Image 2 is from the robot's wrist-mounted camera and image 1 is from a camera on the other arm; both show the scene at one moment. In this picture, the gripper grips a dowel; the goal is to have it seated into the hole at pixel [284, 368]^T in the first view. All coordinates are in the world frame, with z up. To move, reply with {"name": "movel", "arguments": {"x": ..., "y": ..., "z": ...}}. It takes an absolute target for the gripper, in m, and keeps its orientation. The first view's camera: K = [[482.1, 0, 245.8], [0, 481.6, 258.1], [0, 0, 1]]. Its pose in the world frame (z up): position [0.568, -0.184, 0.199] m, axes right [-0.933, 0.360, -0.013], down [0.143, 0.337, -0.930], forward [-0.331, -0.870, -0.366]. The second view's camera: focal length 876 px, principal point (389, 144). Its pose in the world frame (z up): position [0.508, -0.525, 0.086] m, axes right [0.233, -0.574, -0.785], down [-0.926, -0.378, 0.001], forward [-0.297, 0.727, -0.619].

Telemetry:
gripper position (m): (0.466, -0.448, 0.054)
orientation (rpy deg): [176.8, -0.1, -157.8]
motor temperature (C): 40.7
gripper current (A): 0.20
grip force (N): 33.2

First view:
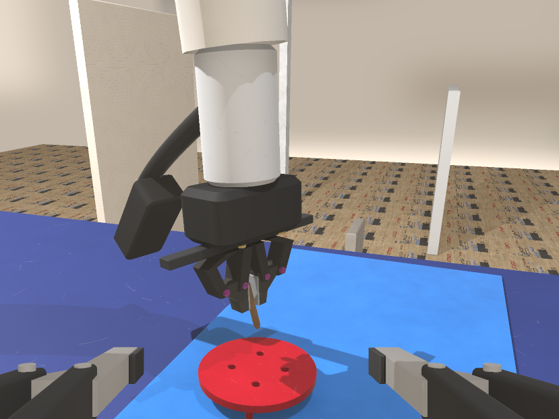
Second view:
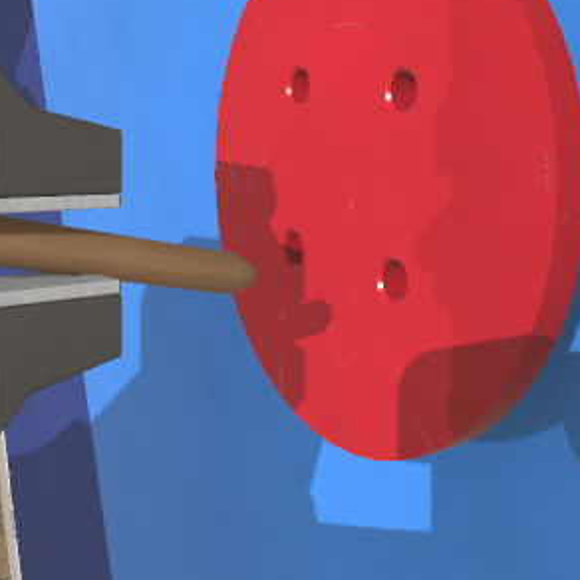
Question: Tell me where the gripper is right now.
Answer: (0.466, -0.448, 0.054)

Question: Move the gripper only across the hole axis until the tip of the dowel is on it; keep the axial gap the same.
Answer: {"name": "movel", "arguments": {"x": 0.456, "y": -0.426, "z": 0.054}}

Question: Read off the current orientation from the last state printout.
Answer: [176.8, -0.1, -157.8]
